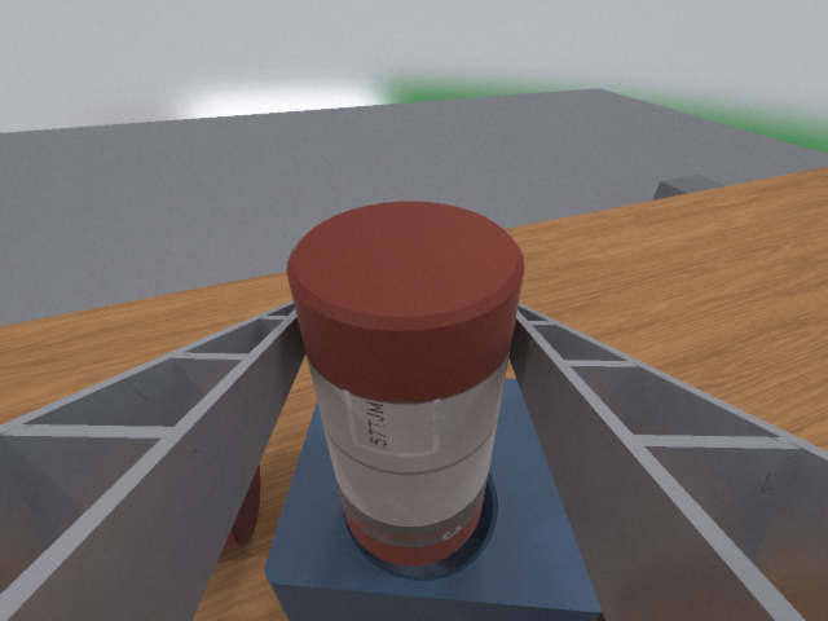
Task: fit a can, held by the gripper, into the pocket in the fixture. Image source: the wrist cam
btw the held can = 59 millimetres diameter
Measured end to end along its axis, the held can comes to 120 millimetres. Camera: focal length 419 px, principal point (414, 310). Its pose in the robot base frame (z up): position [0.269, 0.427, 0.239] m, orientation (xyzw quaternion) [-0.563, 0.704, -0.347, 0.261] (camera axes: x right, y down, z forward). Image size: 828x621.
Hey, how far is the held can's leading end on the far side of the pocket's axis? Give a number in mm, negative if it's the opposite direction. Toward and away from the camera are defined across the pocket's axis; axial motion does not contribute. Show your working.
Bottom at (412, 492), pocket at (420, 494)
Gap along the axis ≈ 7.4 mm
Pushed straight in, it lands at (412, 500)
Its miss has a component of 7.0 px closer to the camera
Scale that way ≈ 2.2 px/mm
Offset = 7.0 / 2.2 = 3.2 mm
Answer: -3.2
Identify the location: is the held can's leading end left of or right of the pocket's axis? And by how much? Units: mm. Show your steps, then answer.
Bottom at (412, 492), pocket at (420, 494)
Gap along the axis ≈ 7.4 mm
Pushed straight in, it lands at (412, 500)
Its miss has a component of 7.9 px left
Scale that way ≈ 2.26 px/mm
Offset = 7.9 / 2.26 = 3.5 mm
Answer: 3.5 mm left
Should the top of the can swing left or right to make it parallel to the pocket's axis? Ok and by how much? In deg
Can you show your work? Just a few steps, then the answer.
Bottom at (412, 492)
50 mm back along its center line: (410, 420)
If it were straight, that would be at (415, 420)
The difference has a component of 5.0 px left
At about 2.83 px/mm, that's 5.0 / 2.83 = 1.8 mm
Its top leans asin(1.8 / 50) = 2° that way, so its bottom points right
Answer: 2° right
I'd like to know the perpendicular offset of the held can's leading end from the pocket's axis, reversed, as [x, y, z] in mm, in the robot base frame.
[2.1, -4.2, 0.0]
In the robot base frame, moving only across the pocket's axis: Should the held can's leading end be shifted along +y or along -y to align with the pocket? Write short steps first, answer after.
Move right ≈ 3.5 mm, along [-0.28, -0.96, 0.00]
Move farther from the camera ≈ 3.2 mm, along [0.96, -0.28, 0.00]
y: 3.5 × -0.96 + 3.2 × -0.28 = -4.3 mm
Answer: -y
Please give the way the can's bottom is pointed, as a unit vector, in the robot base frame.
[-0.01, -0.03, -1.00]
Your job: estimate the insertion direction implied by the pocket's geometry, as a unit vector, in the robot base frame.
[0.00, 0.00, -1.00]
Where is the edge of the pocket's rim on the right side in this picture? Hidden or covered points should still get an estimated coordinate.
(493, 499)
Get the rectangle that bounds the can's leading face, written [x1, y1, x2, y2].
[348, 437, 477, 562]
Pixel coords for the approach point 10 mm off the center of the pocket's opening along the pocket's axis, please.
(421, 482)
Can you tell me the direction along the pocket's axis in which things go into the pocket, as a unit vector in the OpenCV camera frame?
[-0.02, 0.78, 0.62]
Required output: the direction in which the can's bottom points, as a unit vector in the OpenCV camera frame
[0.01, 0.78, 0.62]
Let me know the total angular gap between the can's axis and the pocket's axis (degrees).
2
